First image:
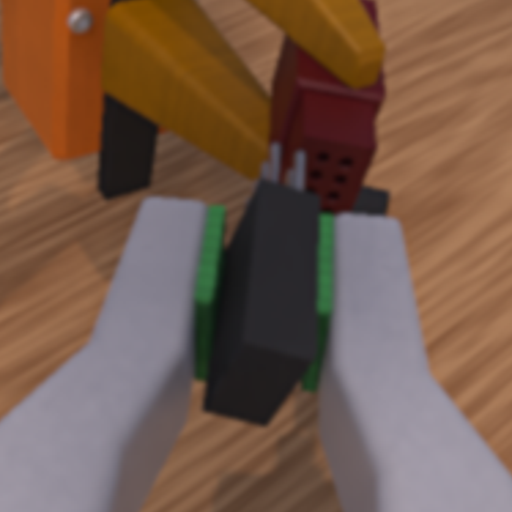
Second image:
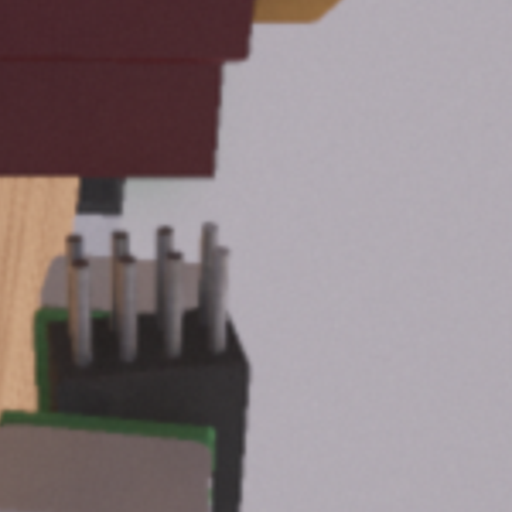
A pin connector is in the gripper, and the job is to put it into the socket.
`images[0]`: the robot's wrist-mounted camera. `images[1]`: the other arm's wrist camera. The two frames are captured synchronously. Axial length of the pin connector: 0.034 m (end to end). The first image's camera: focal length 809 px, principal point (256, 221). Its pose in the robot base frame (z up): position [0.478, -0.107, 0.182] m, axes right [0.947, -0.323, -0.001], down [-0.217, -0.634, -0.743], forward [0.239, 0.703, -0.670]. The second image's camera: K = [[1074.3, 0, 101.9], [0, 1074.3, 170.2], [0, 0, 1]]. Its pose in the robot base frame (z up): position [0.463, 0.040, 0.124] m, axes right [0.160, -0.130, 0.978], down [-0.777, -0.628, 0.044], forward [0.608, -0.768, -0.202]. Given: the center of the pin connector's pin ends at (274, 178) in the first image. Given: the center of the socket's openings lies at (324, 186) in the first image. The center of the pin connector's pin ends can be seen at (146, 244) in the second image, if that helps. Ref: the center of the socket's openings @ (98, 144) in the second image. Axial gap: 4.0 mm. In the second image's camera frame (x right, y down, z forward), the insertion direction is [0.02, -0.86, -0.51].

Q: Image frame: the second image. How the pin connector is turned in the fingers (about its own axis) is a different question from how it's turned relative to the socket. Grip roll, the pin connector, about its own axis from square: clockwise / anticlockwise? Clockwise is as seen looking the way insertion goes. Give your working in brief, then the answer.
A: Across its leading end, its midline runs from (70, 251) to (221, 238)
Square in the fingers, that would run from (70, 239) to (224, 250)
So it's rolled about 17° clockwise
So: Clockwise
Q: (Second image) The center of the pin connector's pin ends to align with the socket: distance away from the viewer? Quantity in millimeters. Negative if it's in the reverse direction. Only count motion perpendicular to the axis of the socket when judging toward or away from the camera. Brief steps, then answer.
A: The second image: leading end at (146, 244), socket at (98, 144)
The first image: leading end at (274, 178), socket at (324, 186)
Let g be the gap along the axis, d the offset away from the second image's camera, and s the offset to the right in the second image
s ≈ 3.9 mm
In the second image it looks 7.5 mm out along the axis: 0.87 g - 0.49 d + 0.01 s = 7.5
In the first image it looks -6.9 mm across the axis (right is positive): 0.97 d + 0.24 s = -6.9
Solving: g = 4.0 mm, d = -8.1 mm
So: 8.1
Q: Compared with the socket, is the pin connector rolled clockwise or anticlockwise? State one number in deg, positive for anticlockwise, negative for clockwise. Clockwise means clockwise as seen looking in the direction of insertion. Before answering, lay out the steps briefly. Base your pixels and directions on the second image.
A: Across its leading end, its midline runs from (70, 251) to (221, 238)
Matched to the socket, that would run from (69, 245) to (223, 243)
So it's rolled about 8° clockwise
So: -8
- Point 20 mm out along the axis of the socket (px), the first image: (326, 295)
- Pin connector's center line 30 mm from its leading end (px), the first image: (258, 357)
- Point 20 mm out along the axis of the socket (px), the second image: (95, 340)
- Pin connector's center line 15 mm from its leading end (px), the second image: (144, 400)
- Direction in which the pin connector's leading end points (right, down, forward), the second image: [-0.01, -0.88, -0.48]
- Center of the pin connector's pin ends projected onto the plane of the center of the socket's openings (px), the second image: (148, 199)
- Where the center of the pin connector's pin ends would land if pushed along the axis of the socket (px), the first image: (274, 158)
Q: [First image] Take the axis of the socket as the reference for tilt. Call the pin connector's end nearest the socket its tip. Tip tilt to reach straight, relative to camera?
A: 2° toward the camera.
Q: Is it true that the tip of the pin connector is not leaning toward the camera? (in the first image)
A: Yes
